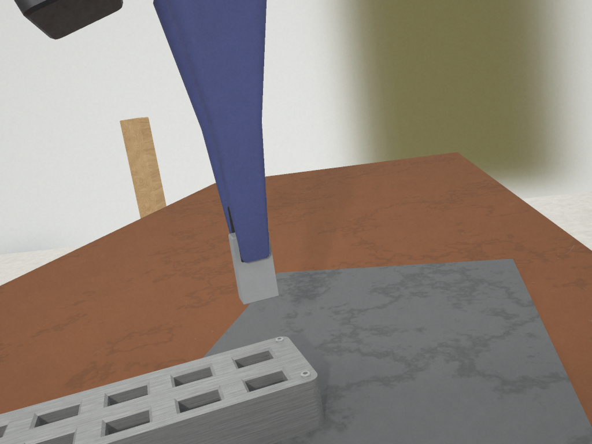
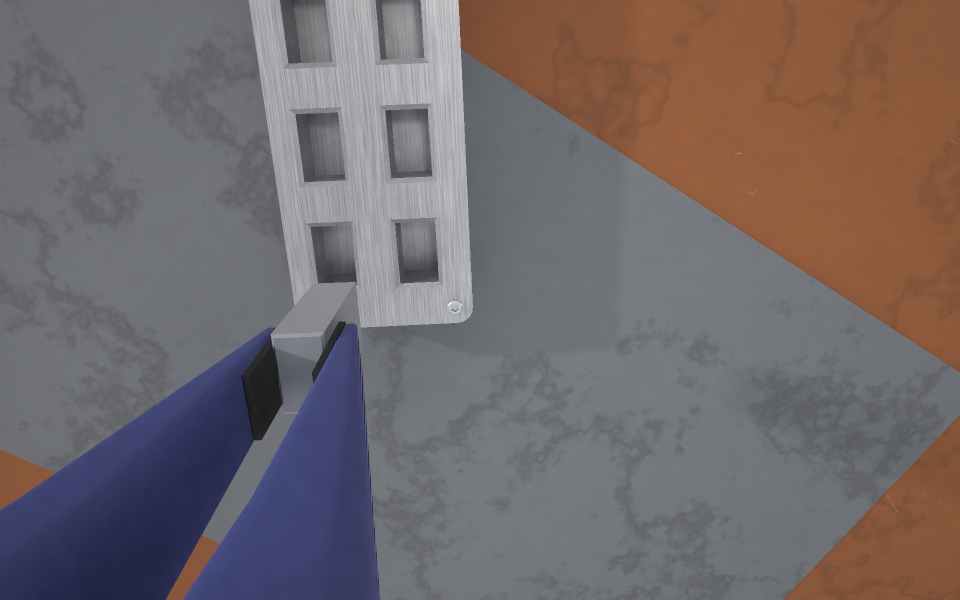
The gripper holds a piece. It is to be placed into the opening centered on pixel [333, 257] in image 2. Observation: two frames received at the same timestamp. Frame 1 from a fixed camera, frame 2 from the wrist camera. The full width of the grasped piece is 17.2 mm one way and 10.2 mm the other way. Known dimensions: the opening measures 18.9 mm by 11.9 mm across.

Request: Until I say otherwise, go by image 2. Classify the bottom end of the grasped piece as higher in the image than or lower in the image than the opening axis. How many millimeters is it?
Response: 4 mm lower

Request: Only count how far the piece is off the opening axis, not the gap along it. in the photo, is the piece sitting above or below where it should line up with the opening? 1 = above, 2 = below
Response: 2

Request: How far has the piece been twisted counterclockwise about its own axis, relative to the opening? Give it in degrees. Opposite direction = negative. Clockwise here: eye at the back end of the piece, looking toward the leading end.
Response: 0

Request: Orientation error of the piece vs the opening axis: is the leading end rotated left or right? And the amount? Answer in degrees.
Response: 1° right

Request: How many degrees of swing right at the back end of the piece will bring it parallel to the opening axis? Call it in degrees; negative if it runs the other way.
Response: 1
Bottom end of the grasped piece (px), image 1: (258,297)
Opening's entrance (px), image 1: (266,378)
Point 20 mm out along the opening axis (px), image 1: (259,340)
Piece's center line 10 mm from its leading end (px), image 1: (255,278)
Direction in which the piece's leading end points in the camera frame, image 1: [0.14, 0.97, 0.22]
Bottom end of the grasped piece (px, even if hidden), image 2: (339,315)
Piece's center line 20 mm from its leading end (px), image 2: (319,348)
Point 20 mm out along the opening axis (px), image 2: (318,277)
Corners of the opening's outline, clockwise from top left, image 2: (309,227), (349,226), (356,286), (317,288)
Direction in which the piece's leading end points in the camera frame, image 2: [0.00, -0.33, 0.94]
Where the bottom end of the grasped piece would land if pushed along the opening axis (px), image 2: (362,271)
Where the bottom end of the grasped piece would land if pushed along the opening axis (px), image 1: (271,368)
